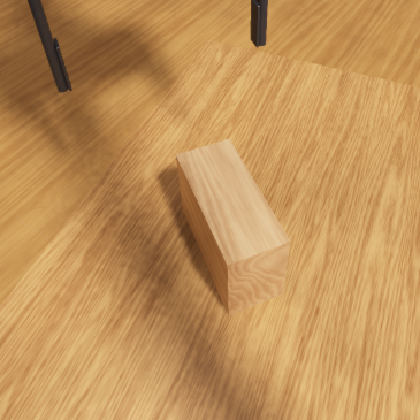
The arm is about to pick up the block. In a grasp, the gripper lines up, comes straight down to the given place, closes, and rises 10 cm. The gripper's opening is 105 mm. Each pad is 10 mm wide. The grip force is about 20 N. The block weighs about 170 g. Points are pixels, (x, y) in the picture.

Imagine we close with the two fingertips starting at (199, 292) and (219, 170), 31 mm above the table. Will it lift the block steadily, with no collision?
No.
